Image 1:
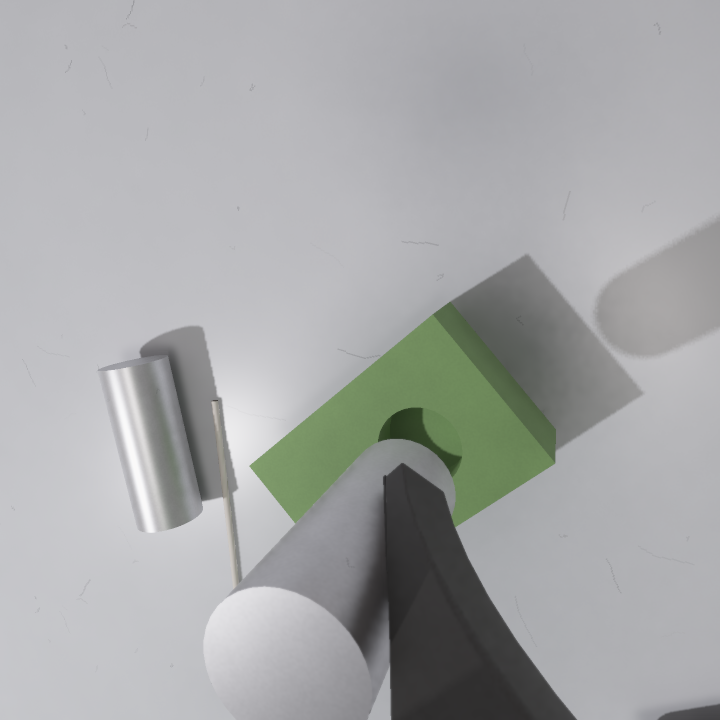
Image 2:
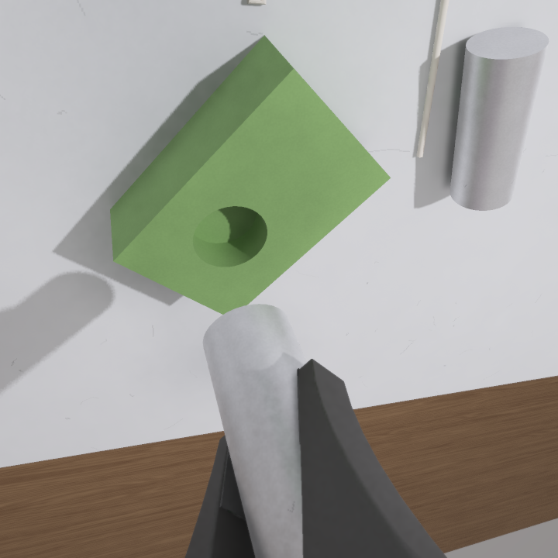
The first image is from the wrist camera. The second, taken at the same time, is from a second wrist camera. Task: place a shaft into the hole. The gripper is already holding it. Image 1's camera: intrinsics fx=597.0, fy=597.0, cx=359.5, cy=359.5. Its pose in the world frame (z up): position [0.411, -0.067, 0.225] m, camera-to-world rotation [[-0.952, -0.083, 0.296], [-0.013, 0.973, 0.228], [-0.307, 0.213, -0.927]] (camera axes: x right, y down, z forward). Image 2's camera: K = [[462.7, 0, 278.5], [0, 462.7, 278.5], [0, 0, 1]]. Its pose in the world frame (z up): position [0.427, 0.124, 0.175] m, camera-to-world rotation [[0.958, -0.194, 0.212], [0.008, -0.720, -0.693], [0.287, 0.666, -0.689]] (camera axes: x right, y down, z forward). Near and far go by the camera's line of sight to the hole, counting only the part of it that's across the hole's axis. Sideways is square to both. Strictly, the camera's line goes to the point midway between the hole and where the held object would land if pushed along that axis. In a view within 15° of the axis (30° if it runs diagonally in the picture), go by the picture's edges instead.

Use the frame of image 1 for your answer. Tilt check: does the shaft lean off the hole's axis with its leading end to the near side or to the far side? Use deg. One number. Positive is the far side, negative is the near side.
1
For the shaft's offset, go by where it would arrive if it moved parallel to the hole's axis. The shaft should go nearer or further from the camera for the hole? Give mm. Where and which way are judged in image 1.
Further, 6.8 mm.
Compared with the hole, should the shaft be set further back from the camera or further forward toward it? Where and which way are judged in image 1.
Further back
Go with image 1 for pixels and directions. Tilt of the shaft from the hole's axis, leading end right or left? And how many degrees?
1° right
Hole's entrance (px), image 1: (419, 448)
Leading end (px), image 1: (401, 490)
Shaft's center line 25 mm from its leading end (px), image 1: (373, 533)
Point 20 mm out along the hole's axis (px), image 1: (405, 471)
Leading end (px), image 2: (247, 335)
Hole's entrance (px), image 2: (230, 238)
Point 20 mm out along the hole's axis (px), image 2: (242, 271)
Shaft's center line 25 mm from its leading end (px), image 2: (268, 399)
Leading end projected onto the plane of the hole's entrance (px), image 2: (220, 250)
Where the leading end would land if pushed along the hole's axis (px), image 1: (433, 436)
